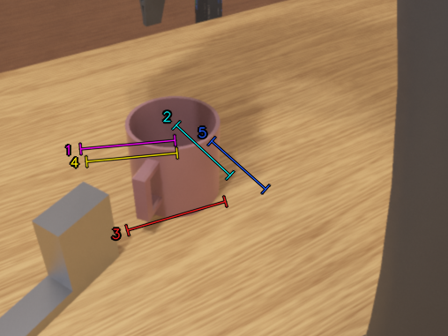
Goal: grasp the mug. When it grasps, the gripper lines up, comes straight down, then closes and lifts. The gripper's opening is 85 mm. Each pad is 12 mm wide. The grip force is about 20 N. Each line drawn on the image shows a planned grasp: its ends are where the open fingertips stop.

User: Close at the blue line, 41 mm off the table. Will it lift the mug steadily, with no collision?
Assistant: No
